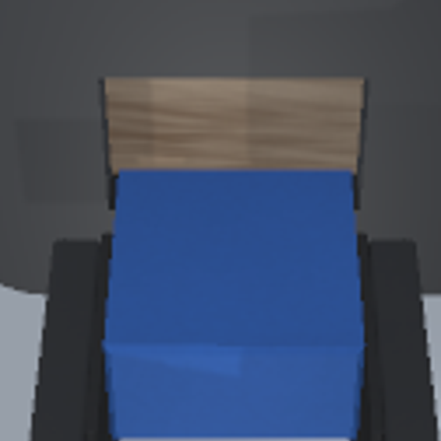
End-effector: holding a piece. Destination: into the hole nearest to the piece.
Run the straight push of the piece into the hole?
Yes. It's lined up and straight, so guide it straight in.

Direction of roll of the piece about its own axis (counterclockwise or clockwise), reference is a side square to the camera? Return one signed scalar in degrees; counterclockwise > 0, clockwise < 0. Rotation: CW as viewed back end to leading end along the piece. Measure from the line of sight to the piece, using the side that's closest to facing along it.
0

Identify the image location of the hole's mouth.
(234, 146)

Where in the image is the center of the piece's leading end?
(234, 213)

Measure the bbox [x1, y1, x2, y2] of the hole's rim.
[98, 78, 369, 209]

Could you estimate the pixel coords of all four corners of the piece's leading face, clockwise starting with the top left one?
(125, 169), (344, 170), (339, 255), (130, 254)

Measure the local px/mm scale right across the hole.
11.5

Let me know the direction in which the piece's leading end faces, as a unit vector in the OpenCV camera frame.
[0.00, -0.72, 0.69]

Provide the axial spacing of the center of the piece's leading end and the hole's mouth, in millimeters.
10 mm

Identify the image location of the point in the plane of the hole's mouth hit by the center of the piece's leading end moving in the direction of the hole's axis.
(234, 137)

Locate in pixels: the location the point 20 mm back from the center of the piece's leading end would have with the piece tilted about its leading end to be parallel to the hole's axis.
(234, 391)
